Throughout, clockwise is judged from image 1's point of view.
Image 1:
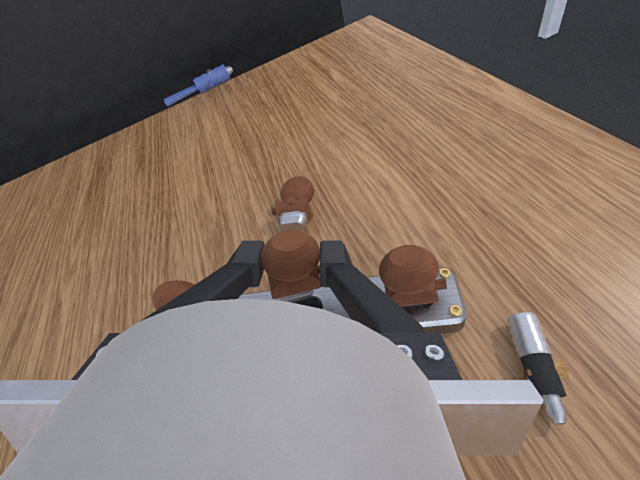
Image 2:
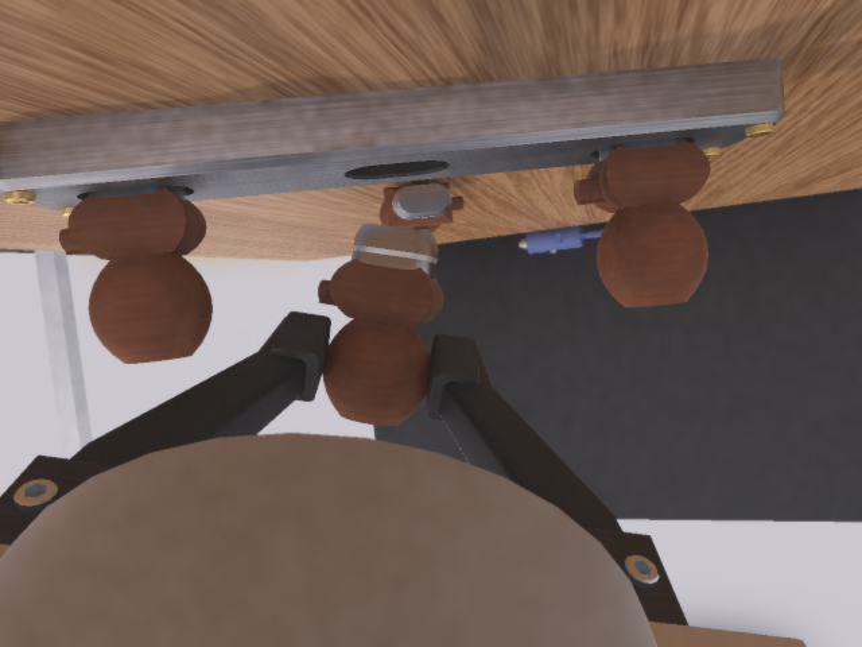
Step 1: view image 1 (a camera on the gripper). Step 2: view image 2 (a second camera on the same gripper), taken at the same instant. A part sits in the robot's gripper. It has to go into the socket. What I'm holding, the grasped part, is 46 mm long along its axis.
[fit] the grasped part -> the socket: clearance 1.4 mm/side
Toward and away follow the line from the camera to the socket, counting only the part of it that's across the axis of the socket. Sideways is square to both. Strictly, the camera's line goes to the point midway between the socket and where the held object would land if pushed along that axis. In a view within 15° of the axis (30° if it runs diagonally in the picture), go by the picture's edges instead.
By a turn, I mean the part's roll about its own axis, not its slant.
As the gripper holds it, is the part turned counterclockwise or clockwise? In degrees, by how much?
15° counterclockwise
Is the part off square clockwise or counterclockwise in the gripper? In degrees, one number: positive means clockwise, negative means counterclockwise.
-15
